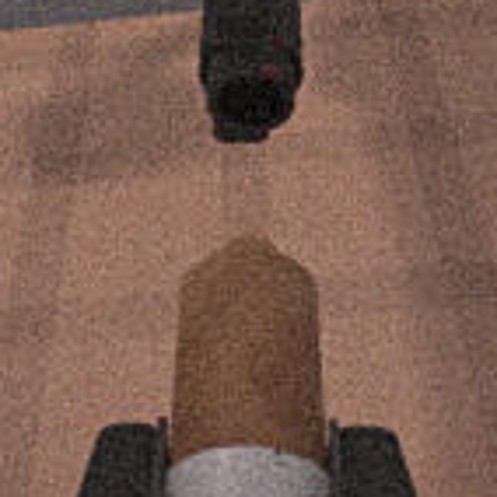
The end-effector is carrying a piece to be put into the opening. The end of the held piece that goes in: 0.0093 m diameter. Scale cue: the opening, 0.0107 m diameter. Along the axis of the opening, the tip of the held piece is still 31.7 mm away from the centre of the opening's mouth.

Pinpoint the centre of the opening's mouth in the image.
(250, 103)
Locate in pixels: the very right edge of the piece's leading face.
(278, 256)
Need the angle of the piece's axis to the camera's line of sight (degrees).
51°
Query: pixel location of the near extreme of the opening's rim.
(250, 78)
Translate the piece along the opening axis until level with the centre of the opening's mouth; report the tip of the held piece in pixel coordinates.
(250, 91)
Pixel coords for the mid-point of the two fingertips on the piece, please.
(247, 452)
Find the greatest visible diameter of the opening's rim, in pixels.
67 px
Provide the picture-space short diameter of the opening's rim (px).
50 px
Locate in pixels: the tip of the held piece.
(249, 256)
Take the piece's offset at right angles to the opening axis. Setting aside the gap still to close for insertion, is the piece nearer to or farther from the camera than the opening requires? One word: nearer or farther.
nearer
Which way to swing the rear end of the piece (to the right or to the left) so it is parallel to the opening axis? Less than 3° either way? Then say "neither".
neither
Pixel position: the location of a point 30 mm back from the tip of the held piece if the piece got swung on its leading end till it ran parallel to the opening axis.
(247, 482)
